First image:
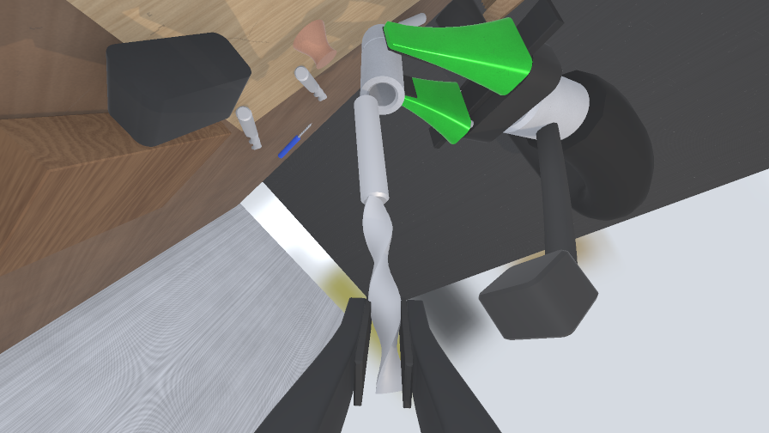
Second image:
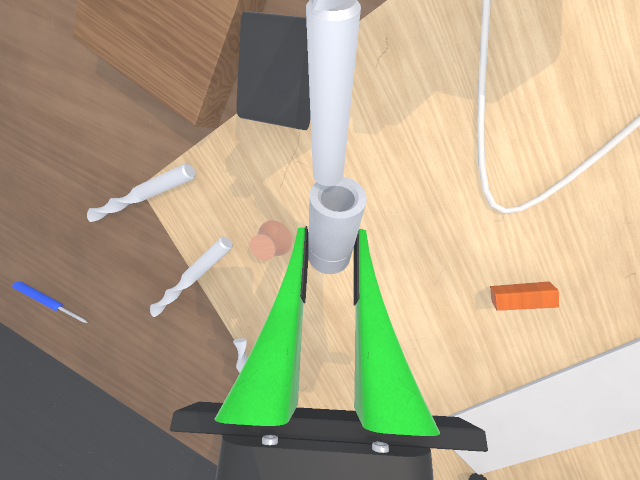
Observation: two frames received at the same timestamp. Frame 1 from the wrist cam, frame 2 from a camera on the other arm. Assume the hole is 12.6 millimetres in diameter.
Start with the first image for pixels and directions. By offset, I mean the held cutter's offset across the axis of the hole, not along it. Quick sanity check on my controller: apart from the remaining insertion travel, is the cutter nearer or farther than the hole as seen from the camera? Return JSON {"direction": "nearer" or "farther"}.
{"direction": "farther"}
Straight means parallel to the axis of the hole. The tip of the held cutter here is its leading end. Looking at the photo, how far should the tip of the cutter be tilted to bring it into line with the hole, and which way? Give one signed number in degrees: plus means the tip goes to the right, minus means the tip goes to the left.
5°
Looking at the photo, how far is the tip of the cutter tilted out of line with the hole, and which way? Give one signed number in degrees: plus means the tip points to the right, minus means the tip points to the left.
-5°
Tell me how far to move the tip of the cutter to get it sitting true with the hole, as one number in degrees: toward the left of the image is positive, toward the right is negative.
-5°
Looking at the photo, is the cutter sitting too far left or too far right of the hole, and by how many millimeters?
Too far left, 8 mm
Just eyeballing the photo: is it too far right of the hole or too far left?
It's too far left.
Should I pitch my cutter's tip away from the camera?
Yes.
